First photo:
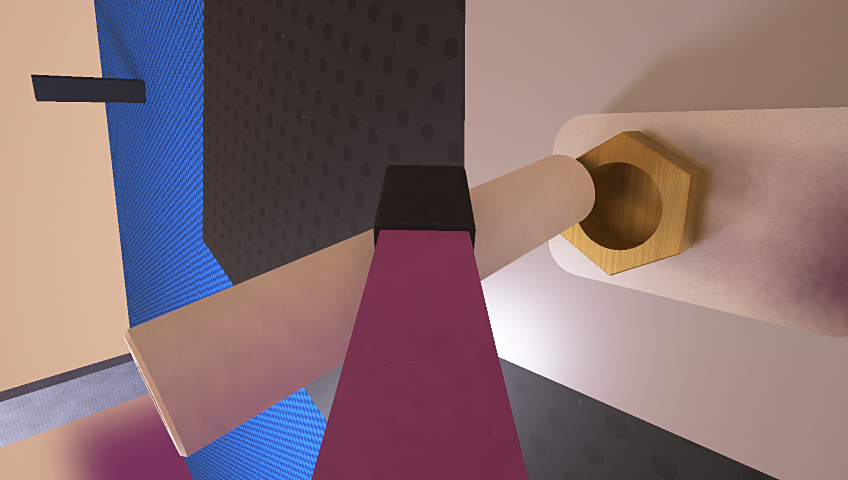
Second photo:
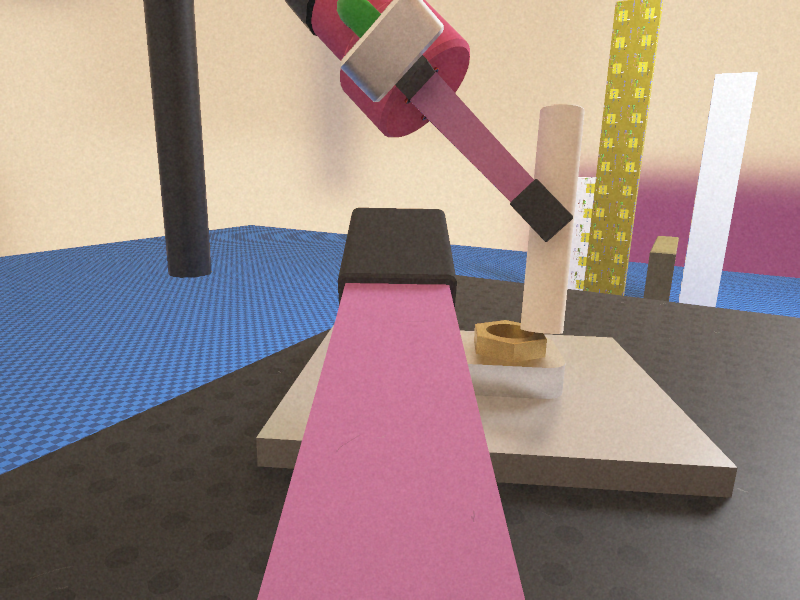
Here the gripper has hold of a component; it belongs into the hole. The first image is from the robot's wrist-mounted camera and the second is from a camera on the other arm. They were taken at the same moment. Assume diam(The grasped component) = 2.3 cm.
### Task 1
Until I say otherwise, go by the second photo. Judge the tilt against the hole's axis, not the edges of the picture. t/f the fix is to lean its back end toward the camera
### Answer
true
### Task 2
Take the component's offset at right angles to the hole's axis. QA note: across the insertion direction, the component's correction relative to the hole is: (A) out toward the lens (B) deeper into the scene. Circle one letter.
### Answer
B
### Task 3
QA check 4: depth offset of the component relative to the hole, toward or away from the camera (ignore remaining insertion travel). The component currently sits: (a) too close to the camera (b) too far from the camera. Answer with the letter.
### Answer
a
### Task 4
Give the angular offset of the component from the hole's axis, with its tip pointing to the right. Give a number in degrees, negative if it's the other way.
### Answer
0
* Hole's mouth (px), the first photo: (615, 206)
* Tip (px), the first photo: (561, 190)
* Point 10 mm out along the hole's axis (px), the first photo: (599, 211)
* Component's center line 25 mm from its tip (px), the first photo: (512, 214)
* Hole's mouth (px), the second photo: (509, 330)
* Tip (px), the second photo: (541, 330)
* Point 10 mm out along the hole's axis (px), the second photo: (510, 313)
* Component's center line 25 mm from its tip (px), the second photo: (545, 285)
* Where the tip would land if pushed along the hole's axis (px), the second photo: (541, 334)
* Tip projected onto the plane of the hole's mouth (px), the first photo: (565, 189)
